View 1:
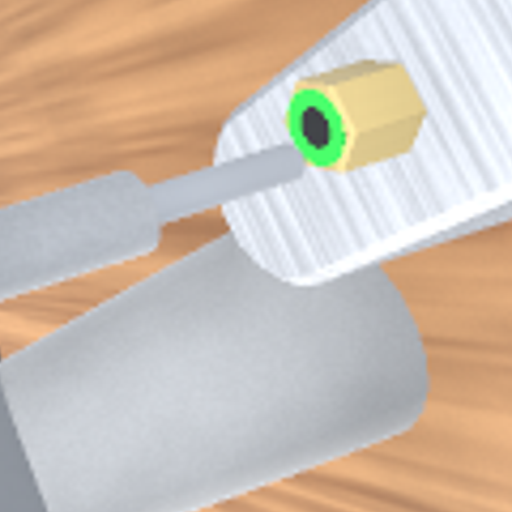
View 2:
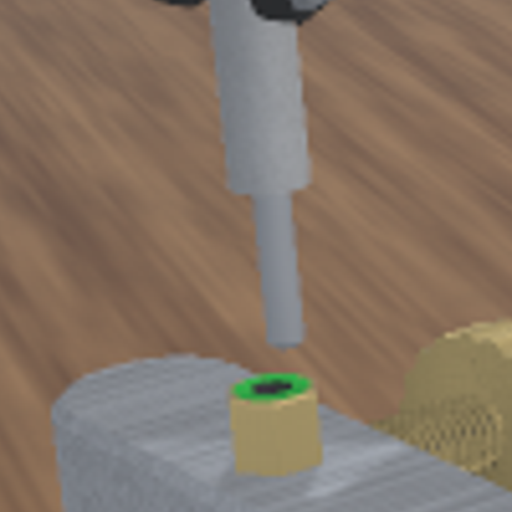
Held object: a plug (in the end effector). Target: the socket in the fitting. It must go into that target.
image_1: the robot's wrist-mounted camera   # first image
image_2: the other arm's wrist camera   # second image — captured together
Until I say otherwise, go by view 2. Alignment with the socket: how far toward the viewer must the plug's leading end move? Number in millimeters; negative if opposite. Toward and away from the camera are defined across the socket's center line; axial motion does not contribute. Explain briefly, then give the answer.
View 2: leading end at (286, 345), socket at (271, 387)
View 1: leading end at (295, 160), socket at (315, 127)
Let g be the gap along the axis, d the offset away from view 2's camera, and s the offset to the right in view 2
s ≈ 2.0 mm
In view 2 it looks 4.3 mm out along the axis: 0.94 g + 0.34 d = 4.3
In view 1 it looks 2.6 mm out along the axis: 0.82 g - 0.54 d + 0.18 s = 2.6
Solving: g = 3.9 mm, d = 1.8 mm
So: 1.8

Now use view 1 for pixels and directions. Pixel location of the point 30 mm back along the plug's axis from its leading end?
(24, 246)

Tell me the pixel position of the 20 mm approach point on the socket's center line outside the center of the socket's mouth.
(139, 183)

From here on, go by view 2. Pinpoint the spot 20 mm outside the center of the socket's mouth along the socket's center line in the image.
(252, 208)

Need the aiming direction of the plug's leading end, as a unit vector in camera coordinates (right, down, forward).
[0.06, 0.94, 0.34]

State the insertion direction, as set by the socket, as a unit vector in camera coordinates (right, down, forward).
[0.06, 0.94, 0.34]

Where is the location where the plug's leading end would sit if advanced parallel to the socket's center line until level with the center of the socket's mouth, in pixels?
(290, 379)

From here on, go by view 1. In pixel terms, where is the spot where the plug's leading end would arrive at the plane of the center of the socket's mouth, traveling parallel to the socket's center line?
(330, 149)
